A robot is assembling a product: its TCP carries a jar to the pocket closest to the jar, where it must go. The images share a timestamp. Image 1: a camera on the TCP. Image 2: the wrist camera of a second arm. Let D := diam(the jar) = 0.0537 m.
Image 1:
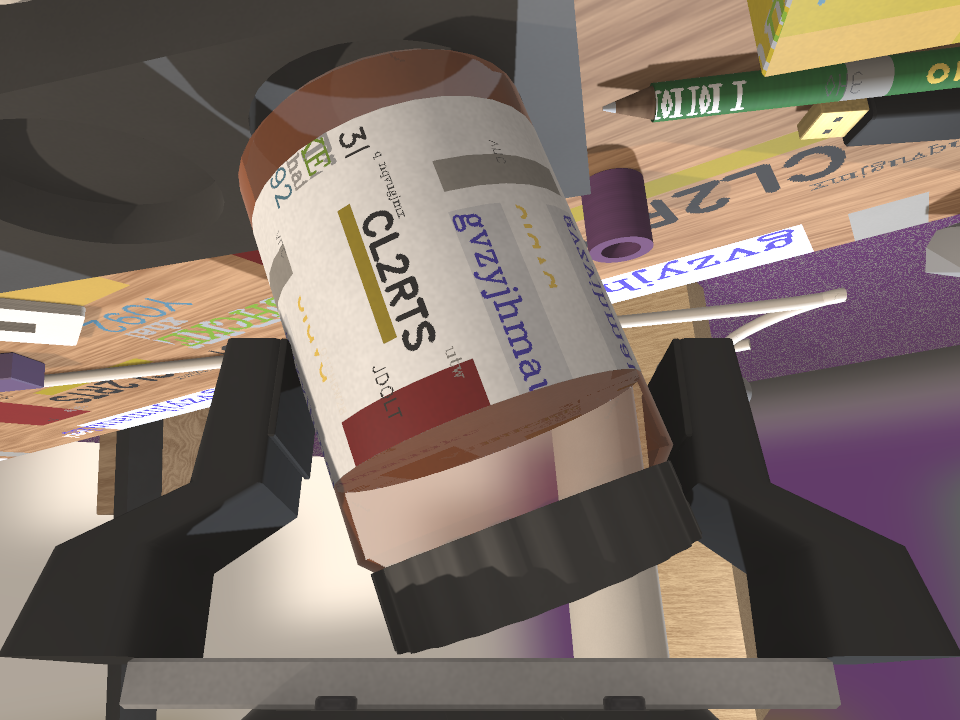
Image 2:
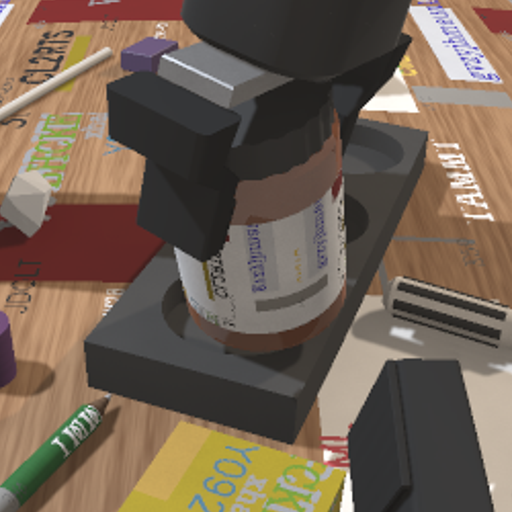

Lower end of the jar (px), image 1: (382, 149)
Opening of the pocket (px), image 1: (391, 134)
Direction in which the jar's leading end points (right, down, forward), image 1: [-0.35, -0.91, 0.23]
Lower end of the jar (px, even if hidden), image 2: (266, 291)
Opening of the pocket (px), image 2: (241, 305)
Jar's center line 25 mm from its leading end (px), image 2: (259, 239)
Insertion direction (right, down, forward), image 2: [0.05, 0.75, 0.66]
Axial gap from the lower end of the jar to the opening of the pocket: 8.9 mm
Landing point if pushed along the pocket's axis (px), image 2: (265, 313)
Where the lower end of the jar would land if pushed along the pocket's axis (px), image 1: (380, 107)

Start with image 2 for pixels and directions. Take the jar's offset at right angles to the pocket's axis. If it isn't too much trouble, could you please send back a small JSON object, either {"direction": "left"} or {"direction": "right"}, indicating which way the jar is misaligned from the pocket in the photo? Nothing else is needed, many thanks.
{"direction": "right"}

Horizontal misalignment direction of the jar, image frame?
right

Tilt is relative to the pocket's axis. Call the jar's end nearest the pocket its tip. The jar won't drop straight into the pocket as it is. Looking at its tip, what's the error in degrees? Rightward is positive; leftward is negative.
+7°

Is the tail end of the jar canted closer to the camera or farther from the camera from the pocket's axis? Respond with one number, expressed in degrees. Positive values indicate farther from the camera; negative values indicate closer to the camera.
-14

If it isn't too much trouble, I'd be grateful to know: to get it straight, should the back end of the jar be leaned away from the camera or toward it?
Away

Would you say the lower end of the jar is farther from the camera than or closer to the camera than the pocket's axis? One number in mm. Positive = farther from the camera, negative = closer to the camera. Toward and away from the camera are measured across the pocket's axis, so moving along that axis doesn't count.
-3.8

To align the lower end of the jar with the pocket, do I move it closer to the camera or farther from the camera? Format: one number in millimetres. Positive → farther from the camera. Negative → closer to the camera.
3.8
